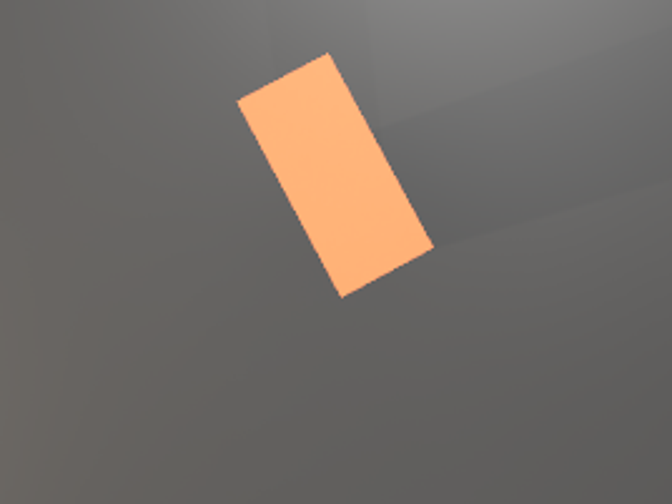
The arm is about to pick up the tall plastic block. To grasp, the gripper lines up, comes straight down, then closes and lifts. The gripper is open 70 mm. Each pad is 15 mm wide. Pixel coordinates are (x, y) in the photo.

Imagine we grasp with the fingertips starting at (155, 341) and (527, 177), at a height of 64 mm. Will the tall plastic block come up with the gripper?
Yes
